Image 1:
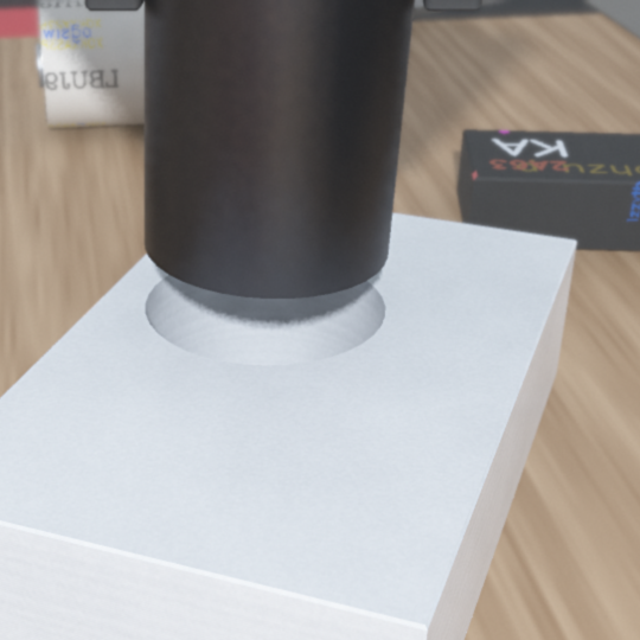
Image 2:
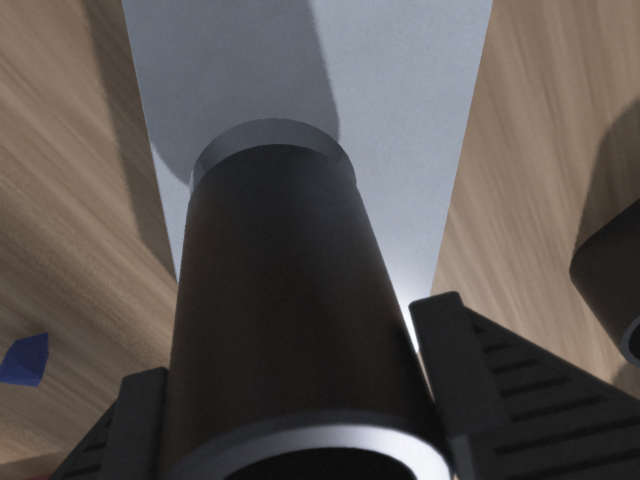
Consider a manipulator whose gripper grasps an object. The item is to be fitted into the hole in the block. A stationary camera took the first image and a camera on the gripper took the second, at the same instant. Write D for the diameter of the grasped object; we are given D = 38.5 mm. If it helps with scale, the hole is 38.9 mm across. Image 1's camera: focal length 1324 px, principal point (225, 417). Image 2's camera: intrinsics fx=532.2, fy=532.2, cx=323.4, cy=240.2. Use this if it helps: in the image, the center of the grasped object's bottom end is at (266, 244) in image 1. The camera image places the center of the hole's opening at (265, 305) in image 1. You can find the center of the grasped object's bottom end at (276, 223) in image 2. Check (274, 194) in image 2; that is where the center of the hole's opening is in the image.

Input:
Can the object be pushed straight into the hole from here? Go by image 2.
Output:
Yes. It's lined up and straight, so push it straight in.
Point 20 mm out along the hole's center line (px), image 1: (267, 189)
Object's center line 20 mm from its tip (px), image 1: (272, 121)
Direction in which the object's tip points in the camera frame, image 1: [-0.03, 0.85, 0.53]
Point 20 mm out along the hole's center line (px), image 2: (278, 249)
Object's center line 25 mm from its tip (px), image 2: (286, 303)
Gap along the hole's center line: 10.9 mm
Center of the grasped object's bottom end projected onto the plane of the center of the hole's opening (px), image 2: (274, 195)
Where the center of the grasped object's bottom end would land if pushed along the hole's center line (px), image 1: (265, 305)
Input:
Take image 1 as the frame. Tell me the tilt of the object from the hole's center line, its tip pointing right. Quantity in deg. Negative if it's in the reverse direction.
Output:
-2
